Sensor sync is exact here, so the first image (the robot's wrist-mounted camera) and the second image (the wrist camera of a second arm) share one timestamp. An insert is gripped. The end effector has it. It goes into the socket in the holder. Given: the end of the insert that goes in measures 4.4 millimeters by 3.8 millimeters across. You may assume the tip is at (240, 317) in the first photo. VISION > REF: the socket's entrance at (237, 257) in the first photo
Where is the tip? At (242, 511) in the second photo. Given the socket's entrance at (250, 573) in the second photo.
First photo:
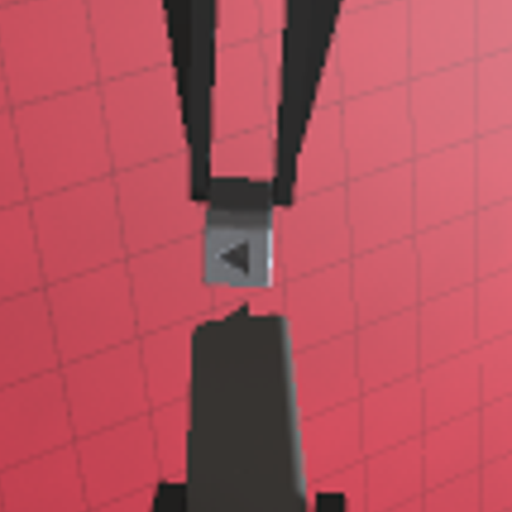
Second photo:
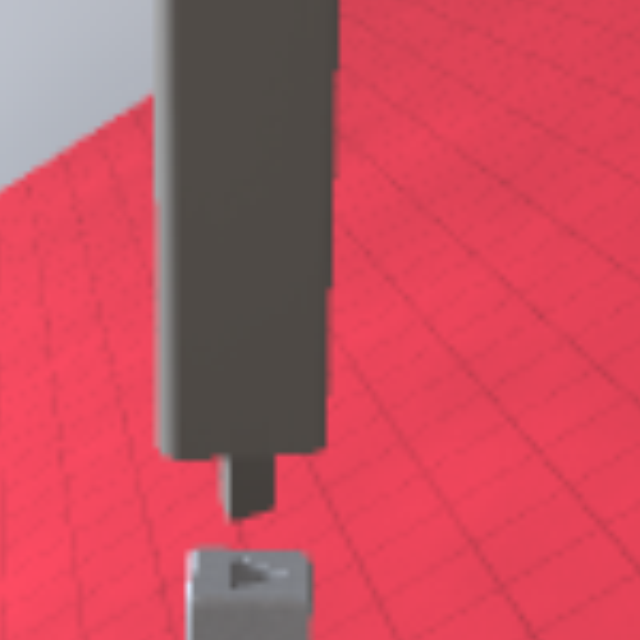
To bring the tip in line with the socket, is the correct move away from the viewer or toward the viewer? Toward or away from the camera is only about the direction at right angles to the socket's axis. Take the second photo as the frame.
toward
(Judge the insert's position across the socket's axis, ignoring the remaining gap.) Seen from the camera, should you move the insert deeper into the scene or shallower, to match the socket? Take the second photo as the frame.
Shallower
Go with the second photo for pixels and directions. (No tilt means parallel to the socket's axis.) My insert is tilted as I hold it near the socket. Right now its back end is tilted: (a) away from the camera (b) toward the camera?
a
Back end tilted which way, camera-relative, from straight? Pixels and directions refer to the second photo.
Away from the camera.
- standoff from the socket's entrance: 1.1 mm
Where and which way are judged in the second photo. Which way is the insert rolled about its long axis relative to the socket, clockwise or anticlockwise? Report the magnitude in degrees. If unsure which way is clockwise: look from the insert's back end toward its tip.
Can't tell exactly from this view: probably between 21° clockwise and 14° anticlockwise. I'd look again from closer, or from another side.
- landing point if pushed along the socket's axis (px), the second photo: (241, 524)
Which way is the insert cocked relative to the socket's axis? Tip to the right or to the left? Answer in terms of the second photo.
right
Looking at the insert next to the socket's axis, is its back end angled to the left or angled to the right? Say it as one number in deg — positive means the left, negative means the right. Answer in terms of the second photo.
2
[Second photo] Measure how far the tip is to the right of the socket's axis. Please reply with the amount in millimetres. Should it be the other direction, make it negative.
-0.8
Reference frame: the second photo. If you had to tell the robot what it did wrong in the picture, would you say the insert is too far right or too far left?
I'd say it's too far left.
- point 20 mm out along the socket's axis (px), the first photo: (234, 316)
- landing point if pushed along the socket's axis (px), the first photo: (240, 313)
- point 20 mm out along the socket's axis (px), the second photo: (261, 305)
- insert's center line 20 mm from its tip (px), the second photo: (244, 249)
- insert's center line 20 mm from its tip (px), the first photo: (242, 386)
